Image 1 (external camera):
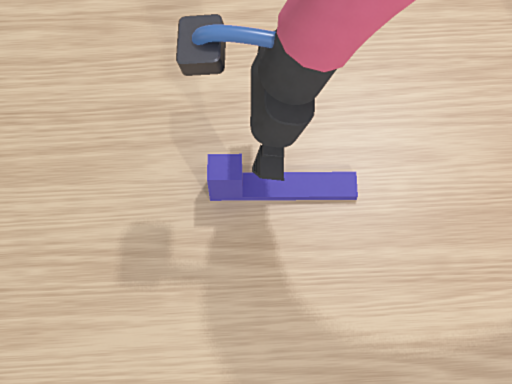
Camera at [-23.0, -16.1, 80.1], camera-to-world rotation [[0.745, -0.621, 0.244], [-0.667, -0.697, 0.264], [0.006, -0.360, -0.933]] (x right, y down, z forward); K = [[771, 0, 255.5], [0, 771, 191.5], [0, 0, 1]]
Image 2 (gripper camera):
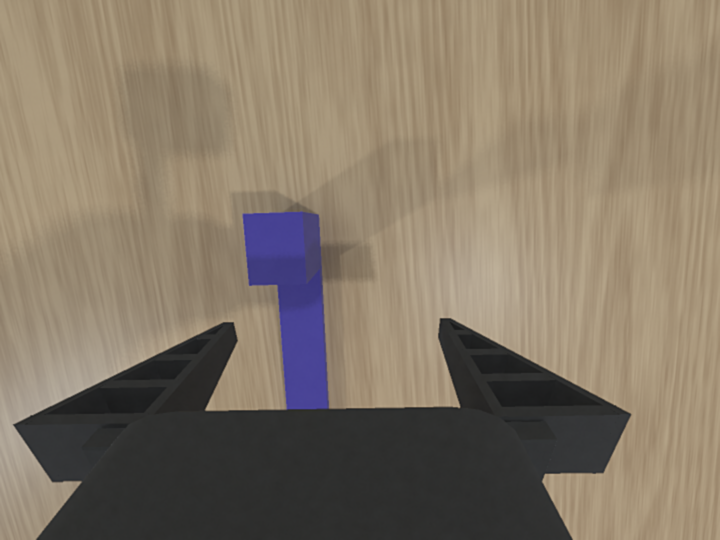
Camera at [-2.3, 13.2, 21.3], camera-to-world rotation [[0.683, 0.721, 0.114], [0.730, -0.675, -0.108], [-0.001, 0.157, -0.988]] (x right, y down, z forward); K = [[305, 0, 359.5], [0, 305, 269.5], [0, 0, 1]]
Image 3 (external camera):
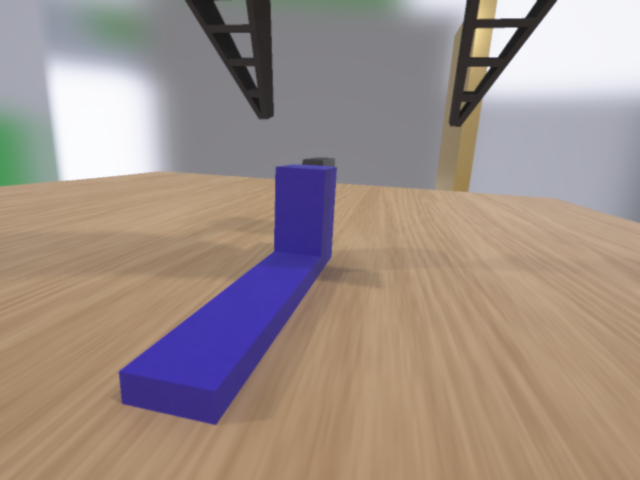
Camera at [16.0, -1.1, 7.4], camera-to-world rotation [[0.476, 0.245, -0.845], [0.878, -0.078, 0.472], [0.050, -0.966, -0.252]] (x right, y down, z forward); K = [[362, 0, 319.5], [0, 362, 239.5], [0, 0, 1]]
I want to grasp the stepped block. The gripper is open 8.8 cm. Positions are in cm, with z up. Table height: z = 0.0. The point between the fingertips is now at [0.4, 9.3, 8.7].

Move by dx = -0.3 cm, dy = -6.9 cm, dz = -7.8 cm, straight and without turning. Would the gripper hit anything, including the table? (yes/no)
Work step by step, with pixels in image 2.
Path of the gripper's tip: [337, 329] to [272, 352]
Height above the table: 8.7 cm to 0.9 cm
Nothing is in the way.
Answer: no
